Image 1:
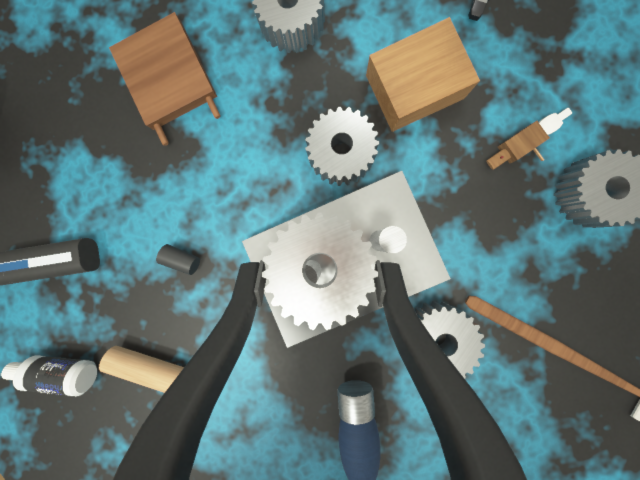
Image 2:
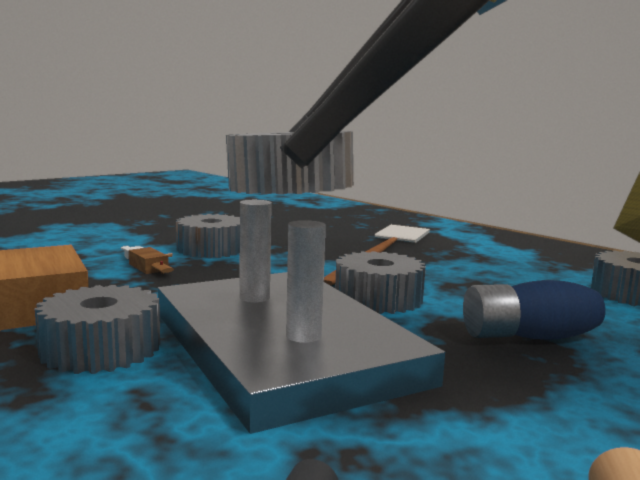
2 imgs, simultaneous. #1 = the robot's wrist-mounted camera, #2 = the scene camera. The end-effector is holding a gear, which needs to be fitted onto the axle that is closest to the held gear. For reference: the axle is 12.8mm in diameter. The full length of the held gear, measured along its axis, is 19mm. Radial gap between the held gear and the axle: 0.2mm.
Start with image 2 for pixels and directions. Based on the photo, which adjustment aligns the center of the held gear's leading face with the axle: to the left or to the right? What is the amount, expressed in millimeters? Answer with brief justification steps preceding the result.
Leading end at (291, 186), axle at (307, 224)
Gap along the axis ≈ 11.5 mm
Pushed straight on, it lands at (290, 219)
Its miss has a component of 16.3 px to the left
Scale that way ≈ 2.86 px/mm
Offset = 16.3 / 2.86 = 5.7 mm
=> Right, 5.7 mm
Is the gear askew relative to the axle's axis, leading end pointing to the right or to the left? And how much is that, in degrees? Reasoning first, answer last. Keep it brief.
Leading end at (291, 186)
10 mm back along its center line: (290, 158)
If it were straight, that would be at (292, 158)
The difference has a component of 1.8 px to the left
At about 2.87 px/mm, that's 1.8 / 2.87 = 0.6 mm
Its back end leans asin(0.6 / 10) = 3° that way, so its leading end points to the right
=> Right, 3 degrees
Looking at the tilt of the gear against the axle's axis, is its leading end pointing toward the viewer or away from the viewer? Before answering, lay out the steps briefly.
If it were straight, the gear would be seen about 82° from end-on
It's seen about 84° from end-on
Its back end leans 84 - 82 = 2° away from the viewer, so its leading end points toward the viewer
=> Toward
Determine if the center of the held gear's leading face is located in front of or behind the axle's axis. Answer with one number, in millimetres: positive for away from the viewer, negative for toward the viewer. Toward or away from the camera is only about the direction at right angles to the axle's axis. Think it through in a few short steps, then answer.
Leading end at (291, 186), axle at (307, 224)
Gap along the axis ≈ 11.5 mm
Pushed straight on, it lands at (290, 219)
Its miss has a component of 4.7 px away from the viewer
Scale that way ≈ 0.57 px/mm
Offset = 4.7 / 0.57 = 8.2 mm
=> +8.2
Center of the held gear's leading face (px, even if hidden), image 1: (320, 269)
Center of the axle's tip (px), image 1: (304, 277)
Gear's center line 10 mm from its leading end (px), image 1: (320, 269)
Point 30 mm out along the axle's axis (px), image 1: (295, 287)
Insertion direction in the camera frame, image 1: [0.05, 0.01, 1.00]
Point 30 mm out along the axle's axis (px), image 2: (309, 135)
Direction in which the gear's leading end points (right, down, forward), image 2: [0.03, 0.98, 0.19]
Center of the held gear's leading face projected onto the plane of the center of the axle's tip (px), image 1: (321, 267)
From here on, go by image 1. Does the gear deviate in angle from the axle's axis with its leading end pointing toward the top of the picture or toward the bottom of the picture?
Down
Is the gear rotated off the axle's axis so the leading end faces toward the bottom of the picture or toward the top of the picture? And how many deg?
Down, 3 degrees
